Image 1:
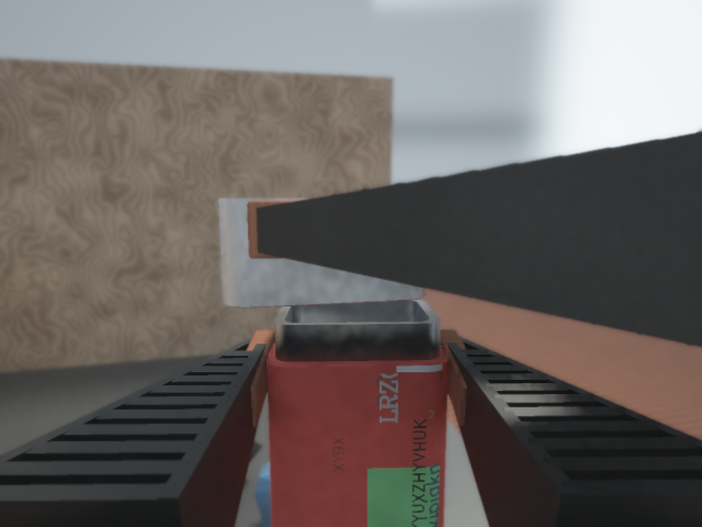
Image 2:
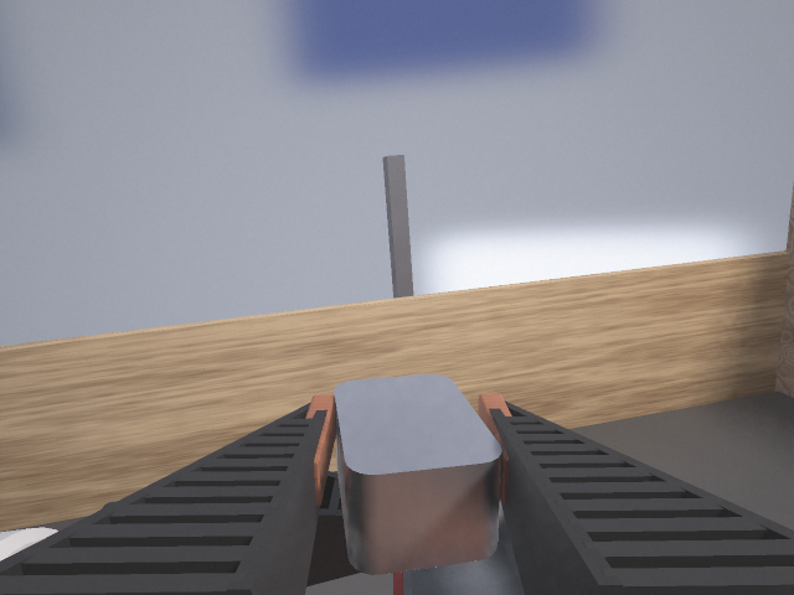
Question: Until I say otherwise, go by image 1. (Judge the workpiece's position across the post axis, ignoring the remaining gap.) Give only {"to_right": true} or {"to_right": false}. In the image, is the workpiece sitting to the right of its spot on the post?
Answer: {"to_right": false}
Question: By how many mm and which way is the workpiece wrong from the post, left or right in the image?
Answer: 9 mm left
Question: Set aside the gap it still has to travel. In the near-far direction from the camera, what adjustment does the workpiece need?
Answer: Move it farther from the camera.
